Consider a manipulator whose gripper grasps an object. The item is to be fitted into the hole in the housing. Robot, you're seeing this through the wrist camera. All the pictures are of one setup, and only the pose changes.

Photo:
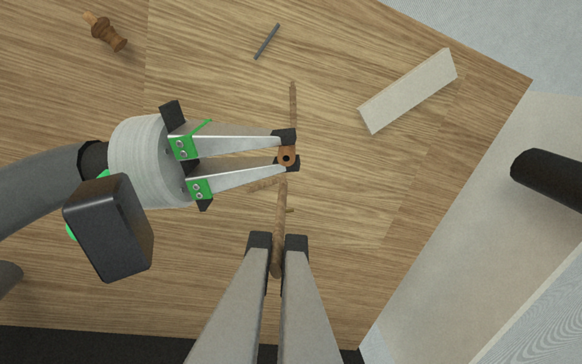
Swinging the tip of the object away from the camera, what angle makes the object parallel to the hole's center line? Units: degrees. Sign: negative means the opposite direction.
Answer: 0
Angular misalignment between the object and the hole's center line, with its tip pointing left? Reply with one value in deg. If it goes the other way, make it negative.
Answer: 0
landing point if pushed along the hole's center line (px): x=286, y=156
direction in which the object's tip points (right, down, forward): [0.01, -0.49, 0.87]
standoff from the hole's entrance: 38.7 mm

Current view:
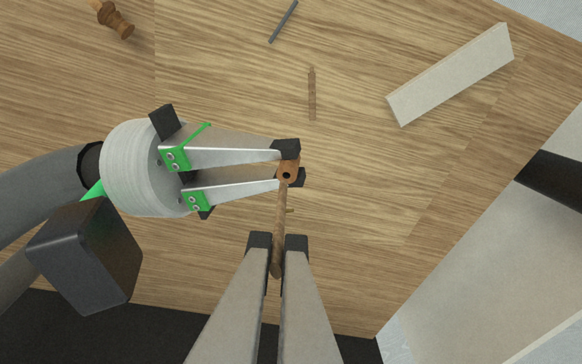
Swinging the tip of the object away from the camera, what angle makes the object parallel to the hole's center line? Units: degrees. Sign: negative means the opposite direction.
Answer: -7
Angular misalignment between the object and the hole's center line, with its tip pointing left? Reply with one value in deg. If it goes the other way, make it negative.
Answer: 5
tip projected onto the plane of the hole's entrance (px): x=286, y=172
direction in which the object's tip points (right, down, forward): [0.01, -0.49, 0.87]
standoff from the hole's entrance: 11.2 mm

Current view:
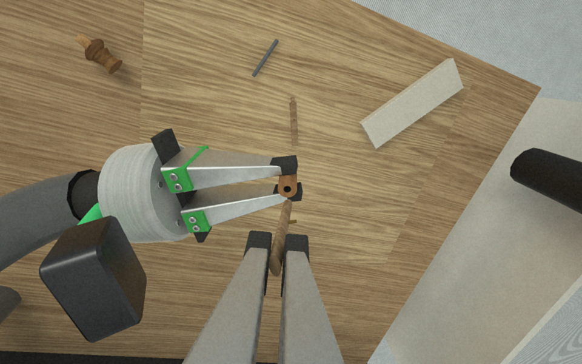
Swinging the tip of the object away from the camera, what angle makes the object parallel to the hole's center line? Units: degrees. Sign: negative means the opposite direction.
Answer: -13
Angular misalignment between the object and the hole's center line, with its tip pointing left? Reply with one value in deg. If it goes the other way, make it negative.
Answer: -3
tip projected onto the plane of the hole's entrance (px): x=289, y=187
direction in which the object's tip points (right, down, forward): [0.06, -0.27, 0.96]
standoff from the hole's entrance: 19.1 mm
